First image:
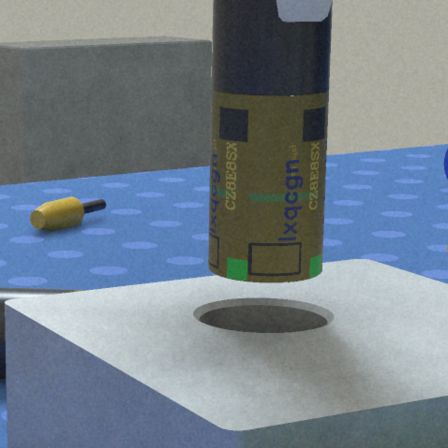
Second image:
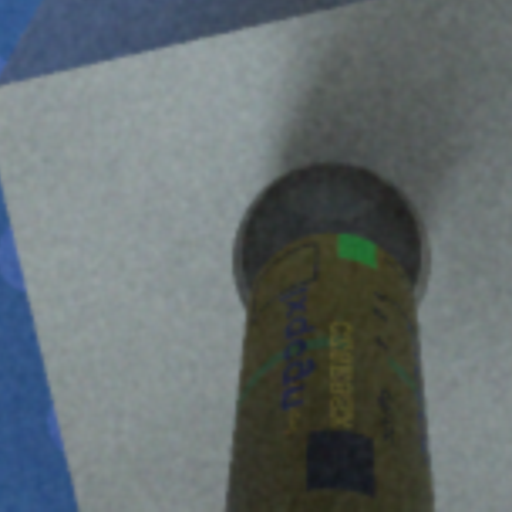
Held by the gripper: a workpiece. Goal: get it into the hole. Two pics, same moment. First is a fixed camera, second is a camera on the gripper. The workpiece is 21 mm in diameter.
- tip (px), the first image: (264, 270)
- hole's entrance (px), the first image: (263, 314)
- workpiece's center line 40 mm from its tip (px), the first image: (271, 52)
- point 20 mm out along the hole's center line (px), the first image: (265, 209)
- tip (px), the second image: (331, 314)
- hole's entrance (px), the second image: (331, 261)
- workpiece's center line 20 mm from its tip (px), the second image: (330, 479)
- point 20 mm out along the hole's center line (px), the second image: (329, 400)
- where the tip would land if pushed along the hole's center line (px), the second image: (332, 261)
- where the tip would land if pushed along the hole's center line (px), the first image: (263, 314)
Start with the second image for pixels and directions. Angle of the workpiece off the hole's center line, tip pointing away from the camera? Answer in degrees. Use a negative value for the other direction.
-1
